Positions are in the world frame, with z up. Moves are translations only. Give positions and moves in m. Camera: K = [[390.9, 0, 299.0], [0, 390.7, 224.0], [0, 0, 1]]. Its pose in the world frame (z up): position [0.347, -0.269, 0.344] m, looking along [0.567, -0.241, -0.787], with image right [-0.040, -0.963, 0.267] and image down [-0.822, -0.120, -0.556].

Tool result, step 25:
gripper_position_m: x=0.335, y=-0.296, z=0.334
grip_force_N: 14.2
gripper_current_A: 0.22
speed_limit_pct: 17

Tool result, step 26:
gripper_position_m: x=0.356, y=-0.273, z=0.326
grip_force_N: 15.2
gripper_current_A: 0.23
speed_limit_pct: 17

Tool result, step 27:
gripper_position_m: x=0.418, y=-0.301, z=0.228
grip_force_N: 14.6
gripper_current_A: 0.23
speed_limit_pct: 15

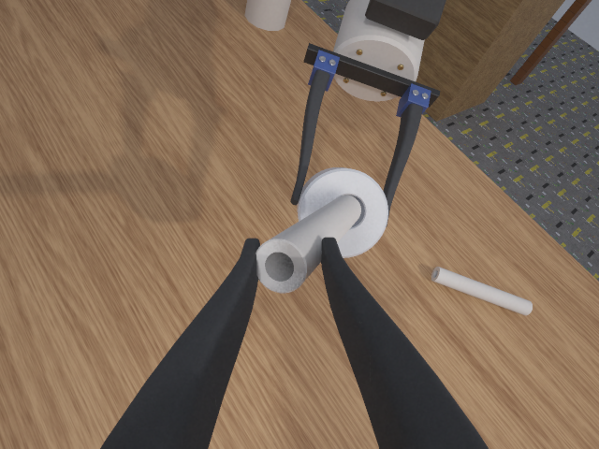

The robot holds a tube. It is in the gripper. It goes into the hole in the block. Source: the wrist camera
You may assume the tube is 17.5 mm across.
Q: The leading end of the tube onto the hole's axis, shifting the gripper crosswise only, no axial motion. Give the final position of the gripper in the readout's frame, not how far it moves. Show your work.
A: Now at x=0.418, y=-0.301, z=0.228
Move by x=-0.003, y=-0.005, z=-0.002
x: 0.418 - 0.003 = 0.415
y: -0.301 - 0.005 = -0.306
z: 0.228 - 0.002 = 0.226
So: x=0.415, y=-0.306, z=0.226
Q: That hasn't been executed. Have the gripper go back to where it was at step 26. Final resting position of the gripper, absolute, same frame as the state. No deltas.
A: x=0.356, y=-0.273, z=0.326
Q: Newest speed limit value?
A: 15%
